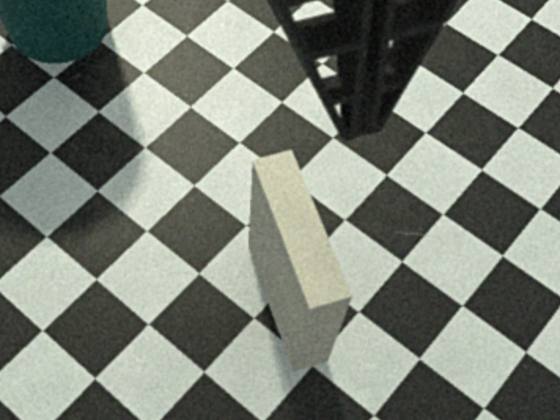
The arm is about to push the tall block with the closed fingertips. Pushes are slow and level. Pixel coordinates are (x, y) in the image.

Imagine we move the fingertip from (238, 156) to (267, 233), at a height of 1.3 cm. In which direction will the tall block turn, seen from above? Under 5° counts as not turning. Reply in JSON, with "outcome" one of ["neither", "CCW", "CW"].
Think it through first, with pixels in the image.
In the image, it goes mostly down.
The center of mass is at (292, 267). Projected to the push's height, it's at (288, 288).
The push's line passes through the center of mass.
Pushing down, through the center of mass, slides it with almost no turn.
Answer: {"outcome": "neither"}
